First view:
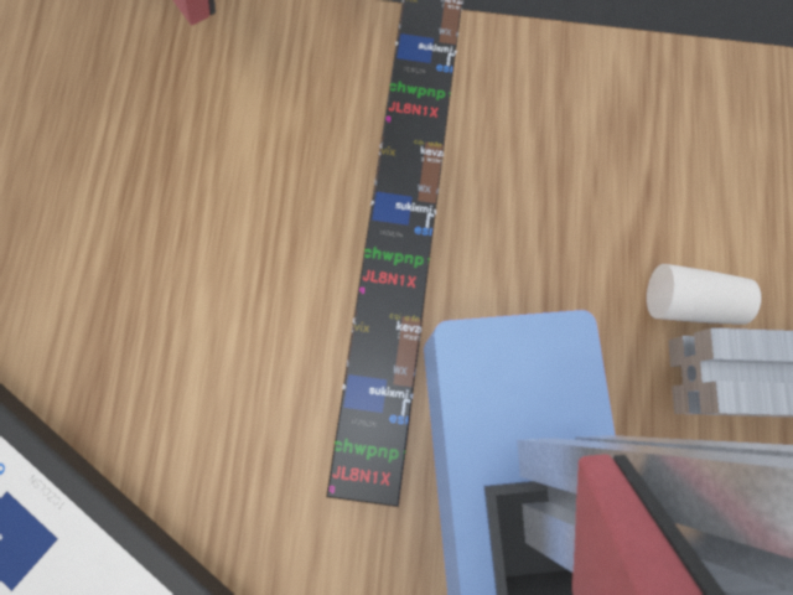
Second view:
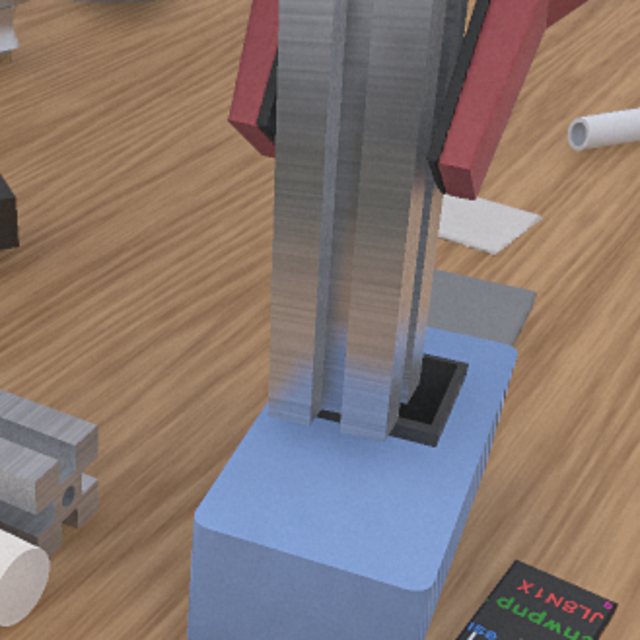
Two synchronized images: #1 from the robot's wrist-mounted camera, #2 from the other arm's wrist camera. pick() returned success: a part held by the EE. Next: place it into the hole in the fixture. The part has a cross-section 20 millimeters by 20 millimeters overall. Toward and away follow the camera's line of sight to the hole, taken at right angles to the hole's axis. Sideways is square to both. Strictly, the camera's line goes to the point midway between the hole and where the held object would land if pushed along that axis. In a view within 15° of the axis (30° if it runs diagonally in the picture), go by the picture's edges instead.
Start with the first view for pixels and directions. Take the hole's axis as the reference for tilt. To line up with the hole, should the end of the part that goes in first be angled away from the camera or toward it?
away
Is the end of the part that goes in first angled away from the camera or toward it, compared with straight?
toward
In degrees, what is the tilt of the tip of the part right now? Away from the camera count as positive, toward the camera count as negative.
-4°
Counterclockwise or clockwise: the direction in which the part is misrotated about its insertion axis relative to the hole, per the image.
clockwise
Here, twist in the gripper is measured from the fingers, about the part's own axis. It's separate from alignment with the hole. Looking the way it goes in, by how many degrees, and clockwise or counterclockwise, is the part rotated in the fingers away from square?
It's rotated 3° clockwise away from square.
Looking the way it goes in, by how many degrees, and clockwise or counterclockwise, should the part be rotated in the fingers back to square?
It should be rotated 3° counterclockwise back to square.
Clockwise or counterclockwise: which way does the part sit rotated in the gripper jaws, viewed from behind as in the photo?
Clockwise
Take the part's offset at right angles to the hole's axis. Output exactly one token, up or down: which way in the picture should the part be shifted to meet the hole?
down
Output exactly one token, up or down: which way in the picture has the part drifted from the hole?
up
